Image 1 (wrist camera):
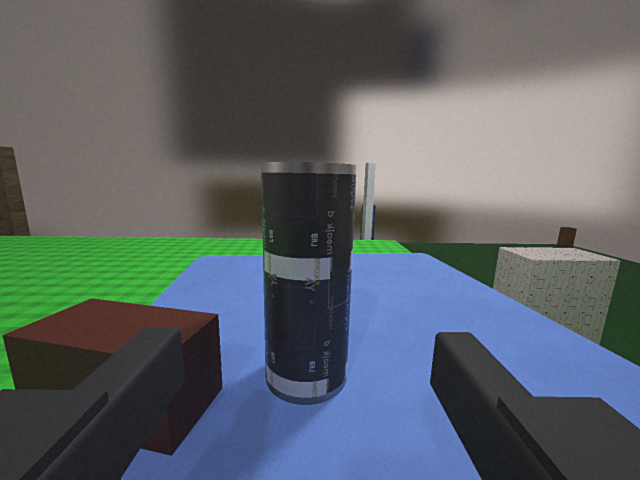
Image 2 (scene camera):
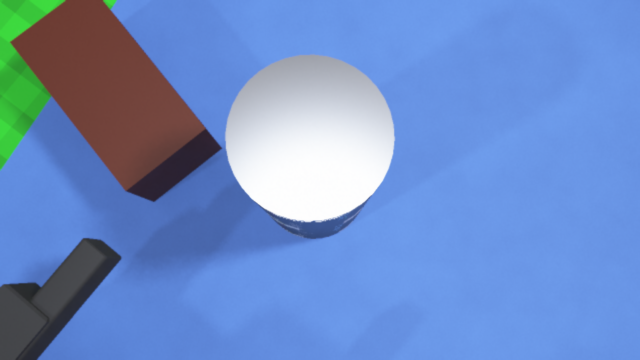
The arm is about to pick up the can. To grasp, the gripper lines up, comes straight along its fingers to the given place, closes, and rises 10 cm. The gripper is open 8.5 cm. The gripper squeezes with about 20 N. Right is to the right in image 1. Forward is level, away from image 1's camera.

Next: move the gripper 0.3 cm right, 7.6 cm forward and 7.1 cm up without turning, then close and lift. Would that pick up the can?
Yes.

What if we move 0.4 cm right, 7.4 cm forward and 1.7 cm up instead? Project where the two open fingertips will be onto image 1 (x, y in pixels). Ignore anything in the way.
(247, 251) and (393, 254)

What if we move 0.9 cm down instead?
(185, 377) and (429, 380)

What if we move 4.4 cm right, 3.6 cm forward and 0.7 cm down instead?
(314, 324) and (494, 327)

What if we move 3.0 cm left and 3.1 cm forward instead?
(148, 311) and (339, 314)

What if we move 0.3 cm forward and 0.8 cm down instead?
(189, 369) and (426, 373)
